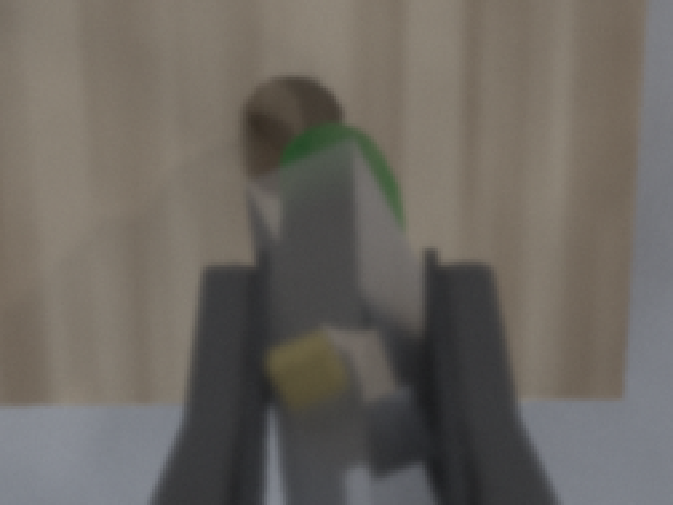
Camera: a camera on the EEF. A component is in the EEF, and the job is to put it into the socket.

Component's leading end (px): (340, 181)
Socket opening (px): (293, 141)
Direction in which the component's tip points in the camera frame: [-0.01, -0.32, 0.95]
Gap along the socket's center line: 7 mm
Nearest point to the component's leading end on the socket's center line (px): (292, 183)
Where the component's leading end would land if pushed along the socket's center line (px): (339, 140)
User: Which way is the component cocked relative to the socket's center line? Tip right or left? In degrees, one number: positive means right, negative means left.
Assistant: -1
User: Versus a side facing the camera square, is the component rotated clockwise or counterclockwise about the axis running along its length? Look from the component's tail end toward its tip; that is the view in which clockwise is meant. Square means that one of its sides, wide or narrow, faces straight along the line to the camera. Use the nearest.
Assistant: Counterclockwise
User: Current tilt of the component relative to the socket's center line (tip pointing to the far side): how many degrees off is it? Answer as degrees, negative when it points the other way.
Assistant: 0
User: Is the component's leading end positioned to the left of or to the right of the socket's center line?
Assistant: Right
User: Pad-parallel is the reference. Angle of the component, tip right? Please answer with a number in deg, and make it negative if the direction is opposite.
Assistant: -1
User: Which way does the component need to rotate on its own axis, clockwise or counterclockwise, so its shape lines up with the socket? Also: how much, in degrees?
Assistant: 25 degrees clockwise
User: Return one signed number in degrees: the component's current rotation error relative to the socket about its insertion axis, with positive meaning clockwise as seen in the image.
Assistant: -25
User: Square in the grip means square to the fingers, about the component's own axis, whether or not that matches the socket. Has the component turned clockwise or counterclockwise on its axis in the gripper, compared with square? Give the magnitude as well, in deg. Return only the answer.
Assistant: 25 degrees counterclockwise
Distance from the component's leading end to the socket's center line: 4 mm
